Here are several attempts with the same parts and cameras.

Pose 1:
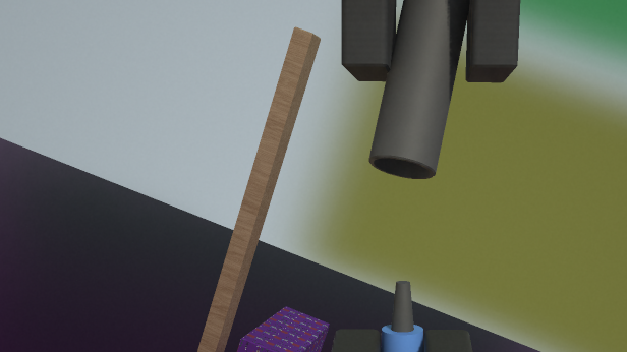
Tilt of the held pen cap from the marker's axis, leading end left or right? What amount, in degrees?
Left, 11 deg

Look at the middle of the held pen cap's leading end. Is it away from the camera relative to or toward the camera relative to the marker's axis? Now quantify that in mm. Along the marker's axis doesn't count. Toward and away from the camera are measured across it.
Toward, 4.8 mm

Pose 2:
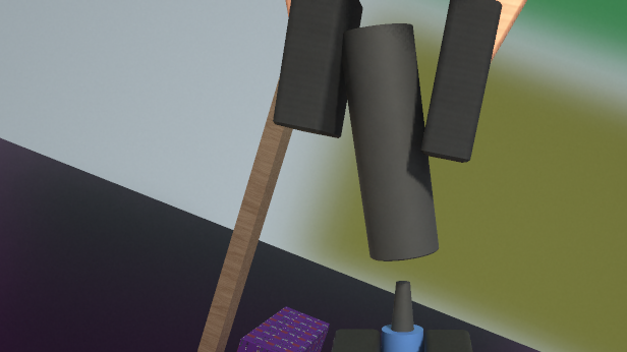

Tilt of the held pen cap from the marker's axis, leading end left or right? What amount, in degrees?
Right, 8 deg

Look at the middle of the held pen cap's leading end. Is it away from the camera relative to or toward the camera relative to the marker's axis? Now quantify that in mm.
Toward, 10.7 mm

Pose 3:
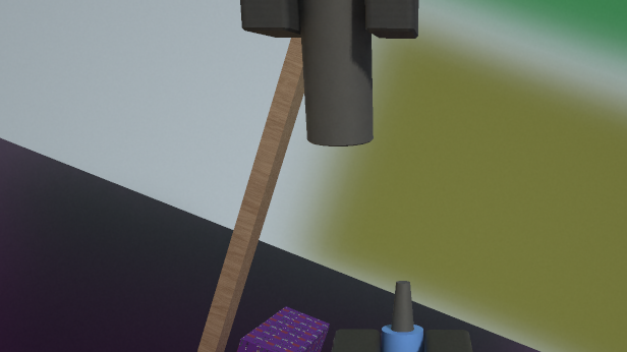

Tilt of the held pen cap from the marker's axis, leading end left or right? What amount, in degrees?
Right, 1 deg

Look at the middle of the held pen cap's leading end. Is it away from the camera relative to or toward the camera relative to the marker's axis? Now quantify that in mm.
Away, 2.0 mm

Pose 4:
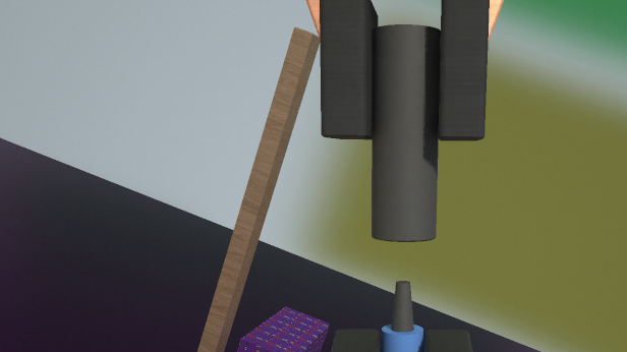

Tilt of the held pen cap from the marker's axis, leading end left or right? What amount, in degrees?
0 deg

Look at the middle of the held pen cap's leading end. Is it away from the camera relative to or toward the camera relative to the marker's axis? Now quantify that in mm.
0.0 mm

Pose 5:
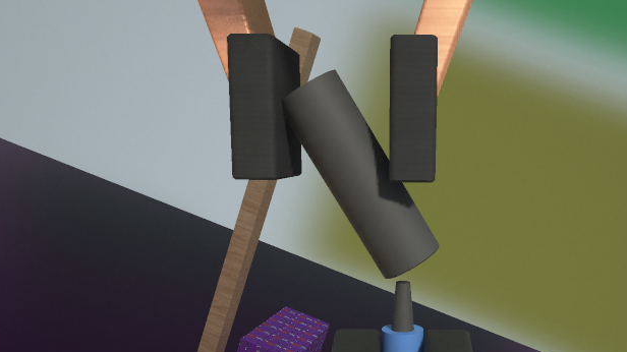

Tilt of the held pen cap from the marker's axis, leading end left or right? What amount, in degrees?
Right, 32 deg

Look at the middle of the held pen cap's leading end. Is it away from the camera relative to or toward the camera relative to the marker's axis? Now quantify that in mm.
Toward, 0.2 mm
